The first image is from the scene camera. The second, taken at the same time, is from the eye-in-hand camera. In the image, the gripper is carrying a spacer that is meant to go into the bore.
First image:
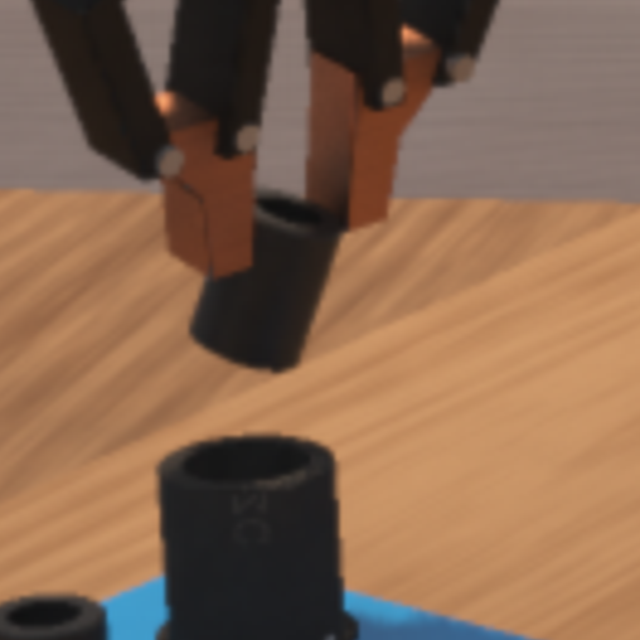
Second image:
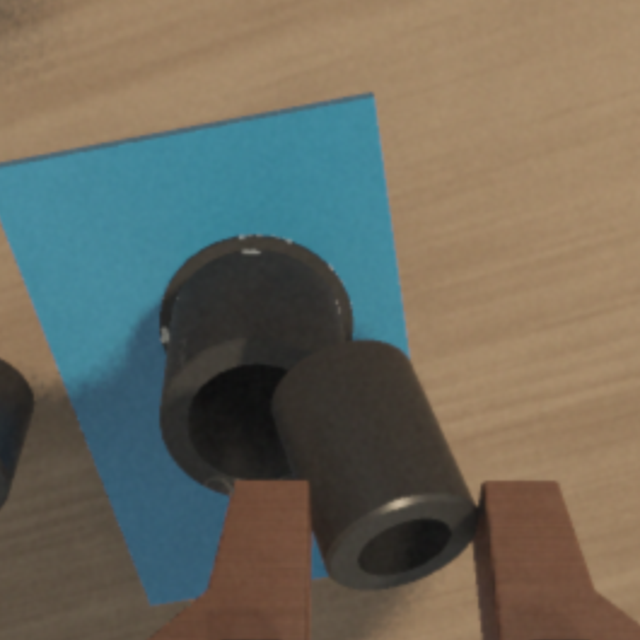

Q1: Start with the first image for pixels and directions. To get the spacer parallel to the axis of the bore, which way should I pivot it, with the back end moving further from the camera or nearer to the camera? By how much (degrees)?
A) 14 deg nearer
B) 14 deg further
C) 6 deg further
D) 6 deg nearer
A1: C

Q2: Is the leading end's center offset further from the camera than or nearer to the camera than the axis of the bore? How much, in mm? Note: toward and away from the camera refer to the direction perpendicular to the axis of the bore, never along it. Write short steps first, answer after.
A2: The first image: leading end at (244,345), bore at (245,461)
The second image: leading end at (343,393), bore at (257,424)
Let g be the gap along the axis, d the offset away from the first image's camera, and s the offset to the right in the first image
s ≈ 1.0 mm
In the first image it looks 18.9 mm out along the axis: 0.95 g + 0.31 d = 18.9
In the second image it looks -4.1 mm out along the axis: 0.56 g - 0.69 d + 0.46 s = -4.1
Solving: g = 14.0 mm, d = 18.0 mm
Answer: 18.0 mm further
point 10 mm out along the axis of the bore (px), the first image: (241,401)
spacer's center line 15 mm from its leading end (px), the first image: (271,262)
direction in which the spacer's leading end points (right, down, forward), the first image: [-0.28, 0.91, 0.29]
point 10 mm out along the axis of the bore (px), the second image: (257,465)
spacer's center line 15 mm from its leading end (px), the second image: (379,484)
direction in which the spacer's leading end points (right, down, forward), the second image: [-0.29, -0.80, 0.53]
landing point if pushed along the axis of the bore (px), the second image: (336,339)
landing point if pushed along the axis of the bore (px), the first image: (249,426)

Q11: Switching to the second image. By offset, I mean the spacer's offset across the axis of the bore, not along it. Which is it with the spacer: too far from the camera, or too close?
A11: Too close to the camera, 13.6 mm.

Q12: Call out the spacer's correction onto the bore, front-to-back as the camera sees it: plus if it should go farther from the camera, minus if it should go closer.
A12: +13.6 mm
